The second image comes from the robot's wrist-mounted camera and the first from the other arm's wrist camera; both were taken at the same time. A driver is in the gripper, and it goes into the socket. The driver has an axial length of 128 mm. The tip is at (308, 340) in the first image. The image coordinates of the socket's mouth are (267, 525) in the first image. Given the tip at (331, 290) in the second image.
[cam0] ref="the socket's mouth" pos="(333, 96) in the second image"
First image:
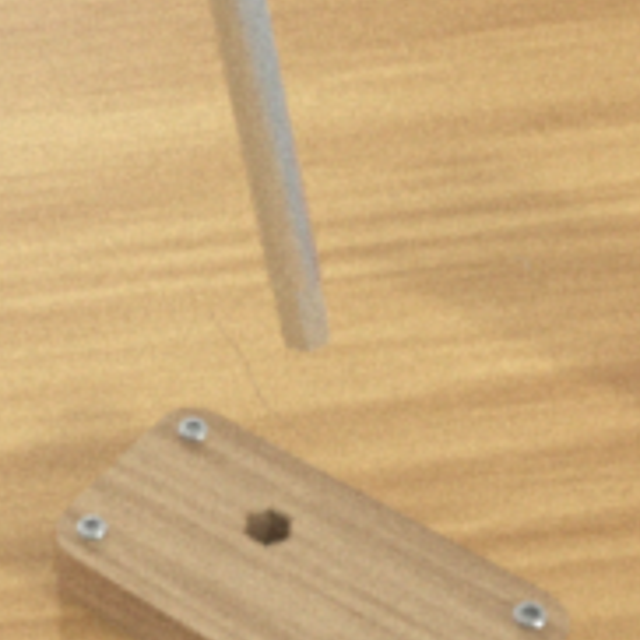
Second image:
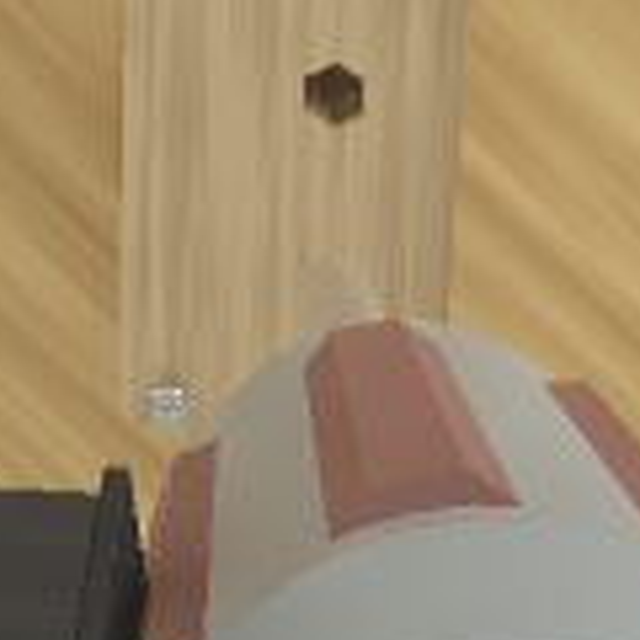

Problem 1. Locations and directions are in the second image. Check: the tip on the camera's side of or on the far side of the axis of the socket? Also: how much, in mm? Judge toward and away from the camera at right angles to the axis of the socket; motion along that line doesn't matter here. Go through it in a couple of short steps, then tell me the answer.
The second image: tip at (331, 290), socket at (333, 96)
The first image: tip at (308, 340), socket at (267, 525)
Let g be the gap along the axis, d the offset away from the second image's camera, and s the offset to the right in the second image
s ≈ -0.1 mm
In the second image it looks 17.1 mm out along the axis: 0.35 g + 0.94 d = 17.1
In the first image it looks 25.0 mm out along the axis: 0.64 g - 0.36 d + 0.68 s = 25.0
Solving: g = 40.8 mm, d = 3.0 mm
=> Far side, 3.0 mm

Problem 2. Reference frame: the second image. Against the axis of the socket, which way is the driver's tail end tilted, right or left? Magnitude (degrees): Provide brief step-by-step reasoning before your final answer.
Tip at (331, 290)
50 mm back along its center line: (360, 397)
If it were straight, that would be at (330, 609)
The difference has a component of 29.7 px right
At about 15.3 px/mm, that's 29.7 / 15.3 = 1.9 mm
Its tail end leans asin(1.9 / 50) = 2° that way, so its tip points left
=> Right, 2°

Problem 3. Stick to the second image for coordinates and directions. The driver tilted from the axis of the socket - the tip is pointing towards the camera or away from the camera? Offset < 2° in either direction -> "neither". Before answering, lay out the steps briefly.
Tip at (331, 290)
50 mm back along its center line: (360, 397)
If it were straight, that would be at (330, 609)
The difference has a component of 193.4 px towards the camera
At about 12.84 px/mm, that's 193.4 / 12.84 = 15.1 mm
Its tail end leans asin(15.1 / 50) = 18° that way, so its tip points away from the camera
=> Away

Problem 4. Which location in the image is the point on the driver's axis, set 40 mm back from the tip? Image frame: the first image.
(253, 78)

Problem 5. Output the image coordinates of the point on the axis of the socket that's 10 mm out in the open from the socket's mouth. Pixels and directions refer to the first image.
(272, 481)

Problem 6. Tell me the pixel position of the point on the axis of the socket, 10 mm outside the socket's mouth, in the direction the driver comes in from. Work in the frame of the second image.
(333, 131)

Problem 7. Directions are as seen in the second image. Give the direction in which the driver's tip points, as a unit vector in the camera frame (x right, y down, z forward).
[-0.10, 0.09, 0.99]

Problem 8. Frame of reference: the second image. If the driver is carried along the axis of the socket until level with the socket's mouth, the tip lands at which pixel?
(332, 123)

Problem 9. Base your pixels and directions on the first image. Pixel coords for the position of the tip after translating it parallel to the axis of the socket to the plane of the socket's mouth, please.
(285, 535)

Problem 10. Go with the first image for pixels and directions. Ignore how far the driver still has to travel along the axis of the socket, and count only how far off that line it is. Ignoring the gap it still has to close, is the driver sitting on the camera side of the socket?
Yes

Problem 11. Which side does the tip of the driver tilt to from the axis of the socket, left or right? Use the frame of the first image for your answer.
Right

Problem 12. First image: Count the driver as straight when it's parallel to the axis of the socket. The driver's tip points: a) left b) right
b
